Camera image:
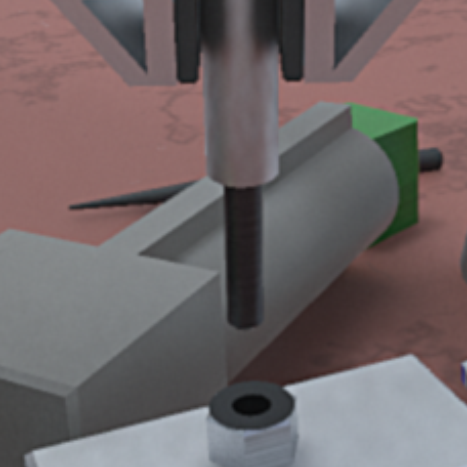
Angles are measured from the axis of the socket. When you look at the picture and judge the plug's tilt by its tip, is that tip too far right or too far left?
The tip is too far left.

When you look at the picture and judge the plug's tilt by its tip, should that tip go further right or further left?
The tip should go further right.

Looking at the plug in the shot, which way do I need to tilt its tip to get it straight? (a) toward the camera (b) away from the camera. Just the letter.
a

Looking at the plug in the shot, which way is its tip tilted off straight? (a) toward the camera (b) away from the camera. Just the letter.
b
